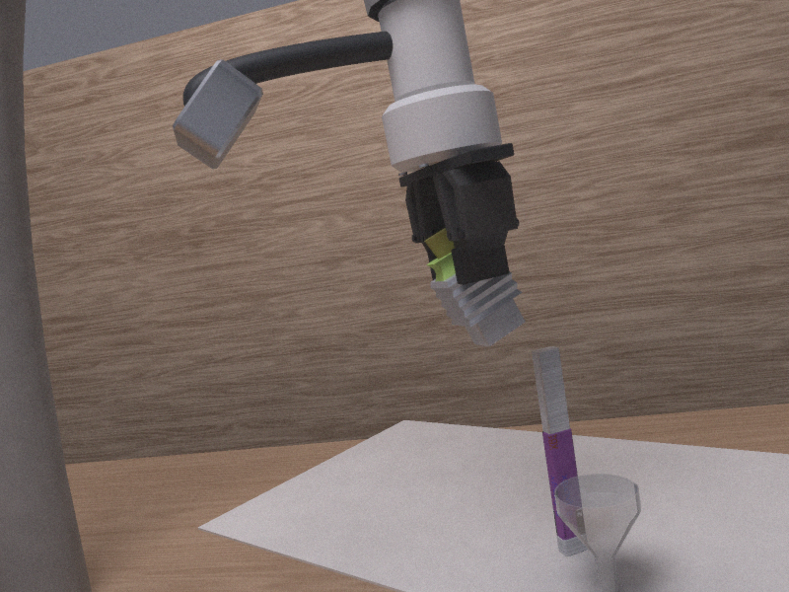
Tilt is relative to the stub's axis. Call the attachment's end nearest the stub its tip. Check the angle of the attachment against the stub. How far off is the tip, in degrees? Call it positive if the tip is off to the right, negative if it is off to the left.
+20°
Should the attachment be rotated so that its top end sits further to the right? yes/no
yes
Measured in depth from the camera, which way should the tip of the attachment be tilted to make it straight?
Toward the camera
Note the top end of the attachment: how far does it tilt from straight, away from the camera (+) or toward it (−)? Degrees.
-7°
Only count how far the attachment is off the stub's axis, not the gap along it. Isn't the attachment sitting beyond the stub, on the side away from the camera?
No
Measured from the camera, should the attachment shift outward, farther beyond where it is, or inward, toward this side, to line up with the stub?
Outward
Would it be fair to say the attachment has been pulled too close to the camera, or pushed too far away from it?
pulled
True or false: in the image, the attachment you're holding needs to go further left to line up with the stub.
False
